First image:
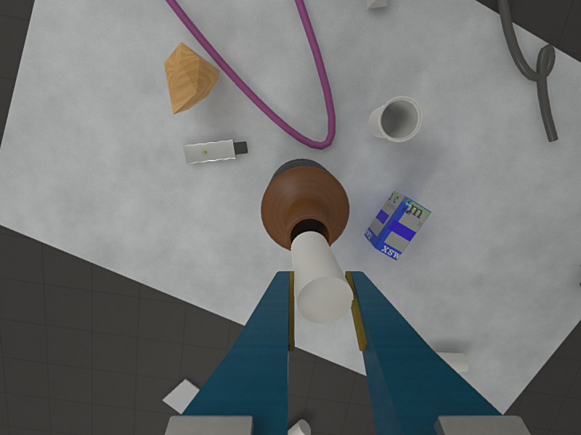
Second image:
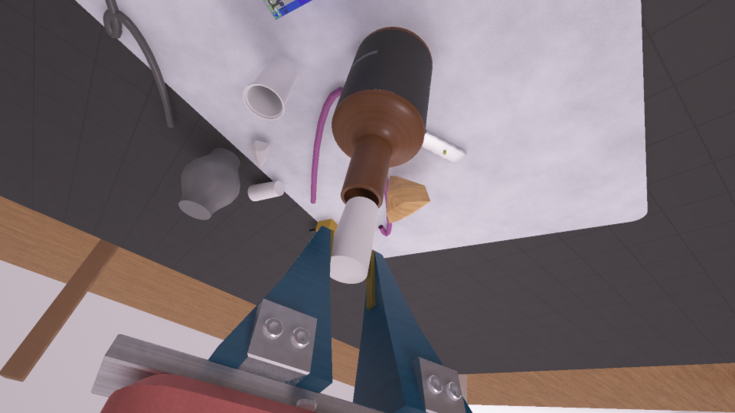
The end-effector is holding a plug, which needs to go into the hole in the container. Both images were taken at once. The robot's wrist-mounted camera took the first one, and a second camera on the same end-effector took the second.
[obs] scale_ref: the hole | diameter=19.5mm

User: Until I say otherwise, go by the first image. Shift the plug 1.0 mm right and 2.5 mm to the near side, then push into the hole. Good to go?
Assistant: No. Tilt the plug's back end 4° left and 8° to the near side, pivoting on its leading end. Then make that move, and slide it straight in.
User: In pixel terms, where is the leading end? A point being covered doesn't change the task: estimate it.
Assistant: (309, 248)
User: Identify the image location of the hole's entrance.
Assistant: (309, 237)
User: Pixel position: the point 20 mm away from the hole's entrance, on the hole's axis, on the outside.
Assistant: (312, 252)
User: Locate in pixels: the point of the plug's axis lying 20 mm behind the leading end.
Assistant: (316, 271)
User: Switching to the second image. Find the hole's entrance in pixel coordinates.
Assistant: (361, 199)
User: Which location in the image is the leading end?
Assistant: (361, 209)
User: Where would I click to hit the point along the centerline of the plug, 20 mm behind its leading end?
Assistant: (354, 237)
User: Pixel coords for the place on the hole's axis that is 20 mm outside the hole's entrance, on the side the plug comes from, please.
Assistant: (353, 229)
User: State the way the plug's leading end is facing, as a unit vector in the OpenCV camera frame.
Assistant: [0.18, -0.68, 0.71]
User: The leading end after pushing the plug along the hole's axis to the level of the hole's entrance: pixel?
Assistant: (364, 197)
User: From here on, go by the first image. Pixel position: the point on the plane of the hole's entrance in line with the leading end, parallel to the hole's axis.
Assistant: (308, 242)
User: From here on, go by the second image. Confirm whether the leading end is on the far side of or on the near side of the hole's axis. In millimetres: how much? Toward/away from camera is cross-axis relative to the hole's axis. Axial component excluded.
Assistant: 2.2 mm to the near side
